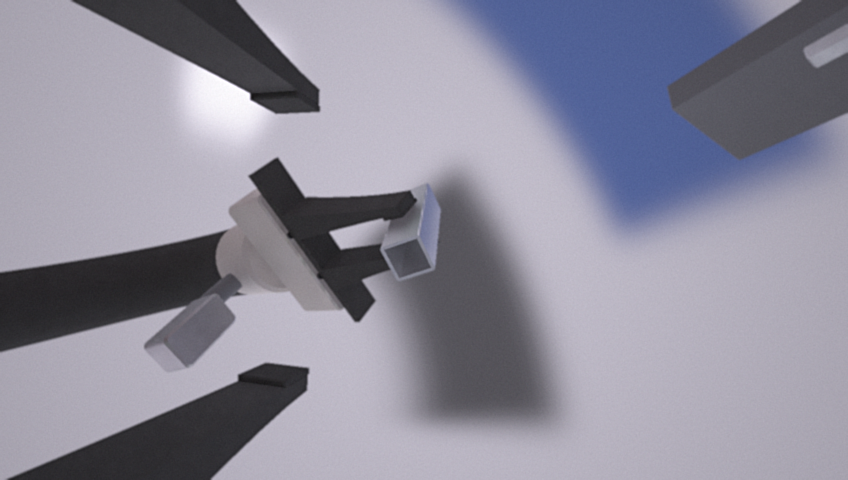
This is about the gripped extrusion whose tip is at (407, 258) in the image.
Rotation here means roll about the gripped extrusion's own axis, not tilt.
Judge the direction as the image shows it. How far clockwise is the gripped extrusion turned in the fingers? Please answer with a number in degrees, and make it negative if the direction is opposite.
4
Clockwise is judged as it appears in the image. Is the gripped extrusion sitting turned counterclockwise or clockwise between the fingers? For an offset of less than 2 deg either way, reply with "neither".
Clockwise
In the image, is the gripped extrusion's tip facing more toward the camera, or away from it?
Toward
